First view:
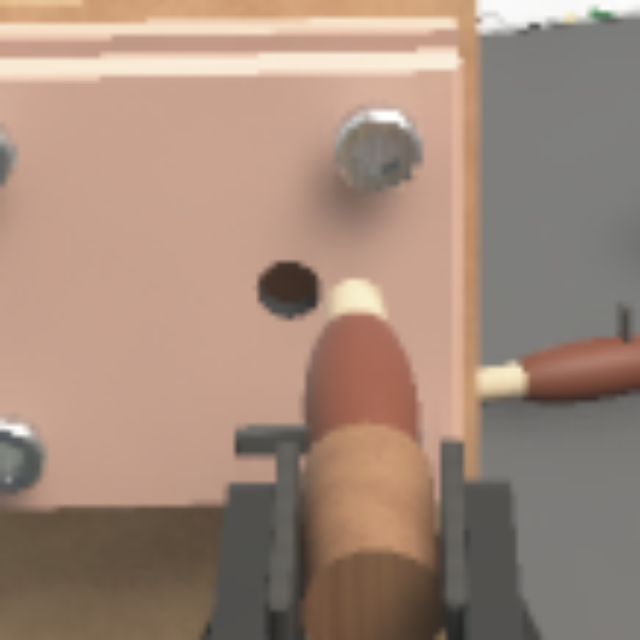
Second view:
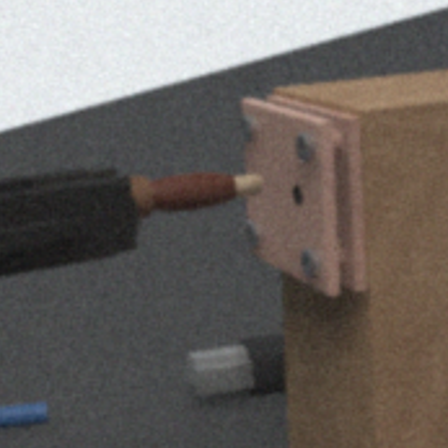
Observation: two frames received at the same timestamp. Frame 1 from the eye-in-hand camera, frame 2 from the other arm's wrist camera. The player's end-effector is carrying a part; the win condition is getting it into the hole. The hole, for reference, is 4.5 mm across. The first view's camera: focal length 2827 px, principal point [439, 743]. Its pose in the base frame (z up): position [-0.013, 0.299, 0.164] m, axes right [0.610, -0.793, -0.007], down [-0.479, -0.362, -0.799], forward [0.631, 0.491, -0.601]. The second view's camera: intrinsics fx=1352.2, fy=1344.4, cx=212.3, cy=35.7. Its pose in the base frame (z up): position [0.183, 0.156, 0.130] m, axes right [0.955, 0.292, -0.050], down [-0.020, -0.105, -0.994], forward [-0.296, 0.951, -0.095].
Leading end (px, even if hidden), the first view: [354, 304]
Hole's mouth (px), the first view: [289, 290]
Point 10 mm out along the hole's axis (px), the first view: [287, 360]
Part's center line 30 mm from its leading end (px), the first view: [369, 538]
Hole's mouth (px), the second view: [297, 195]
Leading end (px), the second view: [259, 184]
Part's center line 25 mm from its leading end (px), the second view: [137, 197]
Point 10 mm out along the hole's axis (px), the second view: [251, 201]
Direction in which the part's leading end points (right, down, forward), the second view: [0.92, -0.05, 0.40]
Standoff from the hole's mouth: 10.3 mm
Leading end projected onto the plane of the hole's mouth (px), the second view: [306, 178]
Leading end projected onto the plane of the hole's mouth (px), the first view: [353, 233]
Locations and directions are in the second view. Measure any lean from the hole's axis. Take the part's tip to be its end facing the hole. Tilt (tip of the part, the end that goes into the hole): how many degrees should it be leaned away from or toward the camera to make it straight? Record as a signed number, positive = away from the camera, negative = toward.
-2°
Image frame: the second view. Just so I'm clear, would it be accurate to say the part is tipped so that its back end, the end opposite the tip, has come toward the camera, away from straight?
Yes
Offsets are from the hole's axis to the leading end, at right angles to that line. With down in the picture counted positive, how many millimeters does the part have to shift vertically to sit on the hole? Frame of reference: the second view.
3.1 mm
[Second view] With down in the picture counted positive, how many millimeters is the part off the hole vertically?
-3.1 mm
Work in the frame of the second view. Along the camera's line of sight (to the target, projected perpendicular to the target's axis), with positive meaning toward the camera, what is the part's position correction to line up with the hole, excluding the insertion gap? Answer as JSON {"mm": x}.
{"mm": -5.4}
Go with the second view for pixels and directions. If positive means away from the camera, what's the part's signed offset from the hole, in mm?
-5.4 mm
